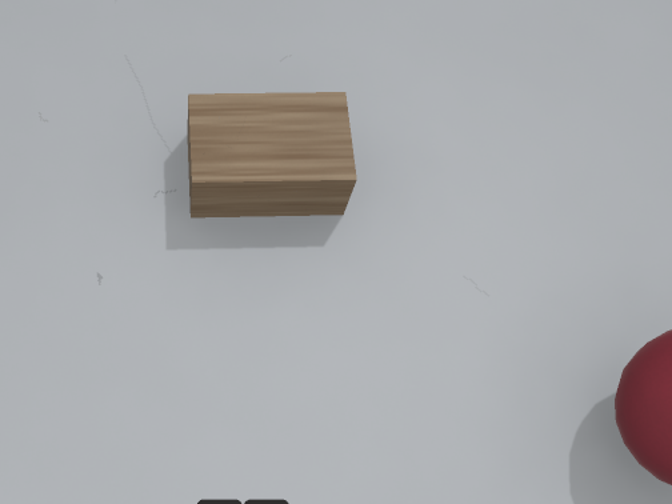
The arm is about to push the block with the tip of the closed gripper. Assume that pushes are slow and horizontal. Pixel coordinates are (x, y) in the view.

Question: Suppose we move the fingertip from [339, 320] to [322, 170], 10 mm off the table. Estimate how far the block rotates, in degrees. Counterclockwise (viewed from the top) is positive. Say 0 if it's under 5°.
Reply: 32
